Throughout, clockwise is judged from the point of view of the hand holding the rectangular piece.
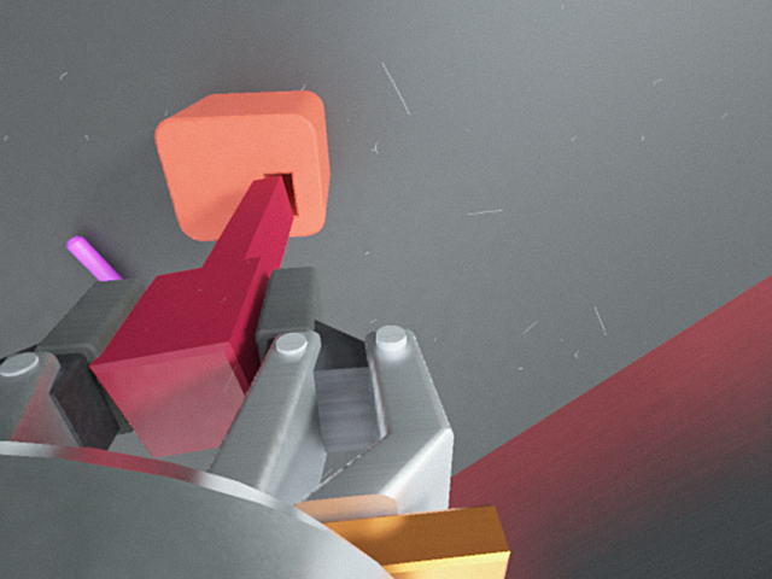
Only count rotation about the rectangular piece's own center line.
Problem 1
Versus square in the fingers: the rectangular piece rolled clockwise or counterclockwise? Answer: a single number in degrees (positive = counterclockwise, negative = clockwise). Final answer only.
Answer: 8
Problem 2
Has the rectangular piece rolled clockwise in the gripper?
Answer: No
